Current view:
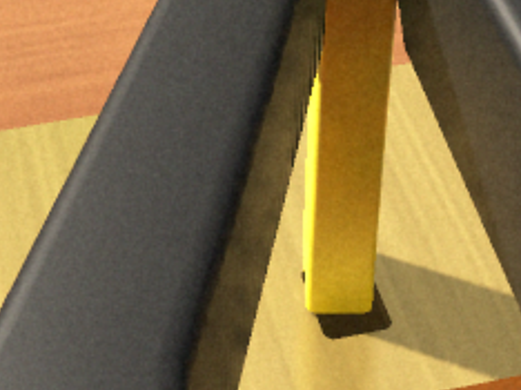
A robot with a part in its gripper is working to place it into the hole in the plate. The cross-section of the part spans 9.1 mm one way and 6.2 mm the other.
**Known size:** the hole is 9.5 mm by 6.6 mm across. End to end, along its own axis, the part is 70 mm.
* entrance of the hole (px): x=345, y=297
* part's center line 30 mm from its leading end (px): x=351, y=46
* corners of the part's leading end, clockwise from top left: x=302, y=239, x=365, y=239, x=372, y=314, x=306, y=314
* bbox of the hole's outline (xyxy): [298, 257, 394, 341]
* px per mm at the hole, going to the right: 10.5
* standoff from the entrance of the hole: 0.1 cm
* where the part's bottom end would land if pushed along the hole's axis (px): x=336, y=281

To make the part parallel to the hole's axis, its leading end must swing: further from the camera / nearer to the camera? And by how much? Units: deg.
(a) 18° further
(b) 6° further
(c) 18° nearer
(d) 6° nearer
d

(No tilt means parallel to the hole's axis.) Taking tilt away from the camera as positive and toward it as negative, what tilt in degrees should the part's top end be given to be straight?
+6°

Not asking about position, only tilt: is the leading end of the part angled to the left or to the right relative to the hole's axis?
left

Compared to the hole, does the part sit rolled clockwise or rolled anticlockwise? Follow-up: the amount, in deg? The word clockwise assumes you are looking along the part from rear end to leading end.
clockwise, 13°

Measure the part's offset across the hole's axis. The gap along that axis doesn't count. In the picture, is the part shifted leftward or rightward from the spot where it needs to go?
It's shifted leftward.

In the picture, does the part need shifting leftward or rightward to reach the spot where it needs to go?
It needs shifting rightward.

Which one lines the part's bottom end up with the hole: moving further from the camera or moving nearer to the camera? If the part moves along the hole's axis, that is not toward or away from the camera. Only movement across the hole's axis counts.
nearer

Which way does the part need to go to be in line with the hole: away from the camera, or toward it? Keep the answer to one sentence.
It needs to go toward the camera.

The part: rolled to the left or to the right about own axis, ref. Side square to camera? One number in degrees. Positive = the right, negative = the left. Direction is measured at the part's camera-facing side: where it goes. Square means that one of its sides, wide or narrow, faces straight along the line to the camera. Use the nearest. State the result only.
6
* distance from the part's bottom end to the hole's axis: 0.2 cm
